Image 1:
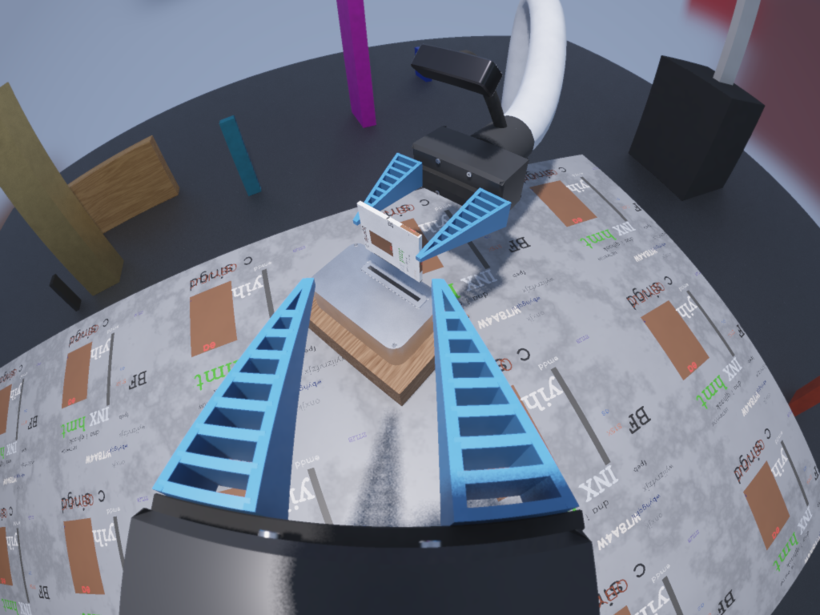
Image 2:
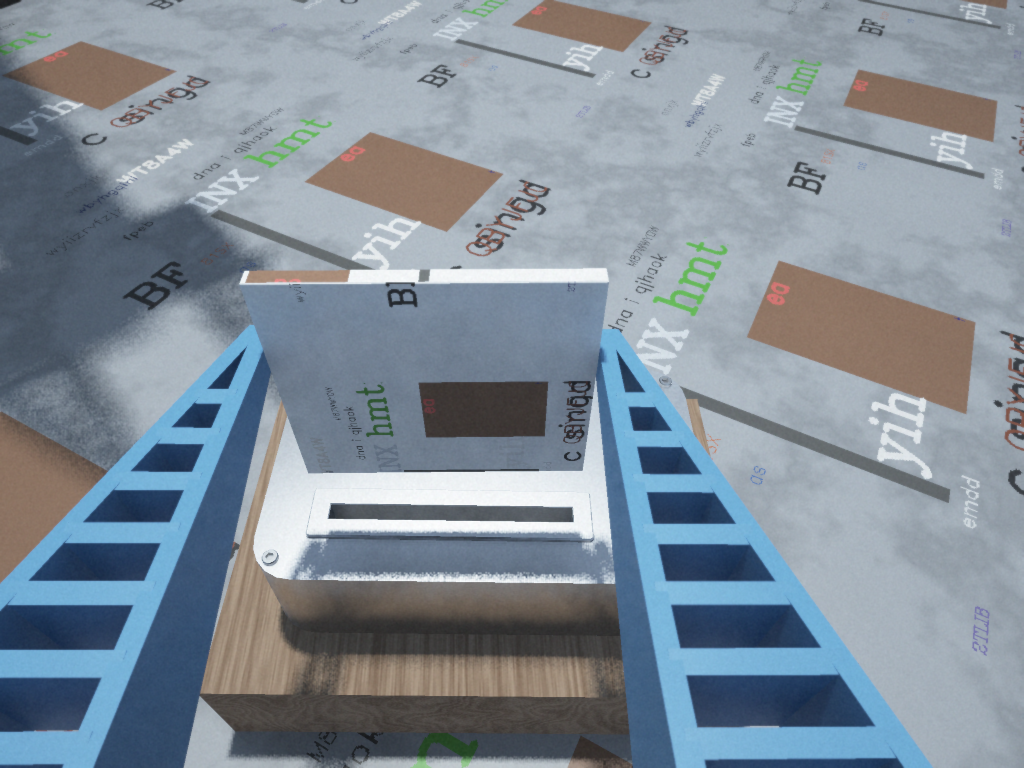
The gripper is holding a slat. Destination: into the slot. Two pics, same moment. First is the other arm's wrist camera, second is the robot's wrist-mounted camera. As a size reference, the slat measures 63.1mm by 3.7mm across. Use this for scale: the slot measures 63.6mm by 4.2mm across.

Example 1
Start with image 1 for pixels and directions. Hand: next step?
Tilt the slat's top 2.1 degrees farther from the camera, pivoting on its bottom. Move the slat 2.0 mm left and 1.5 mm closer to the camera. Then slide it straight in.
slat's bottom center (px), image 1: [392, 263]
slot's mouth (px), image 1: [393, 282]
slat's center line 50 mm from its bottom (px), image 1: [388, 223]
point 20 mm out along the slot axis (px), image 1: [391, 268]
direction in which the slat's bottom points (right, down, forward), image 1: [0.03, 0.52, 0.85]
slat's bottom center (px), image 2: [446, 466]
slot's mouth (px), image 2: [451, 512]
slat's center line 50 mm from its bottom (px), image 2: [428, 300]
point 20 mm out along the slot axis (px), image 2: [448, 469]
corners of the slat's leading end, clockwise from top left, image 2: [311, 460], [581, 458], [582, 471], [308, 473]
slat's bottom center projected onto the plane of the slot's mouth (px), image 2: [450, 521]
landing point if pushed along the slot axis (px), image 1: [394, 281]
